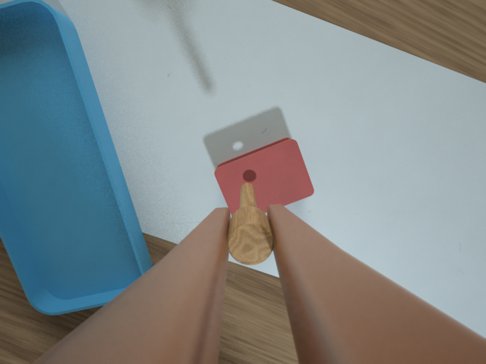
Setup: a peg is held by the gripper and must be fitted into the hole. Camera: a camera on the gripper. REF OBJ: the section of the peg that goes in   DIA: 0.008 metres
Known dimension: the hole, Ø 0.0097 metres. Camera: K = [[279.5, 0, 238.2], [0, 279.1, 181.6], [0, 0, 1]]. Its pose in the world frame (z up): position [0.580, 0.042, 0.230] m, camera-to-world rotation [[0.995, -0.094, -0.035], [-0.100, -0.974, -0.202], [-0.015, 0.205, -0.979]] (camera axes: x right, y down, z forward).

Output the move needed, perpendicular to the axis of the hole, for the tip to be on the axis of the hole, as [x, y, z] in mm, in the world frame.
[2.3, -0.5, 0.0]
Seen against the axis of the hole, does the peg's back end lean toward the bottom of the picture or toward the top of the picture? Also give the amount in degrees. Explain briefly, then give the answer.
Tip at x=247, y=189
50 mm back along its center line: x=248, y=217
If it were straight, that would be at x=248, y=217
The difference has a component of 0.0 px toward the top of the picture
At about 2.3 px/mm, that's 0.0 / 2.3 = 0.0 mm
Its back end leans asin(0.0 / 50) = 0° that way
=> 0°
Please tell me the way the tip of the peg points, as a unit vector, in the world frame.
[0.00, 0.00, -1.00]
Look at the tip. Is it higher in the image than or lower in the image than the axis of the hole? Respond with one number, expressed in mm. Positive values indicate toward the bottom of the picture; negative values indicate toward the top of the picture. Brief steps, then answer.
Tip at x=247, y=189, hole at x=249, y=176
Gap along the axis ≈ 43.6 mm
Pushed straight in, it lands at x=246, y=175
Its miss has a component of 0.3 px toward the top of the picture
Scale that way ≈ 1.32 px/mm
Offset = 0.3 / 1.32 = 0.2 mm
=> -0.2
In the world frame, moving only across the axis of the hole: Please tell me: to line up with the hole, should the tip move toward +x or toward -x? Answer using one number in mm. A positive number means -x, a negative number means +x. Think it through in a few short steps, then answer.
Move to the right ≈ 2.3 mm, along [1.00, -0.10, 0.00]
Move toward the bottom of the picture ≈ 0.3 mm, along [-0.10, -1.00, 0.00]
x: 2.3 × 1.0 + 0.3 × -0.1 = 2.3 mm
=> -2.3
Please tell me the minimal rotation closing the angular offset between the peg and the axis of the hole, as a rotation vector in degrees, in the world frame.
[0, 0, 0]
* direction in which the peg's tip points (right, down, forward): [0.02, -0.20, 0.98]
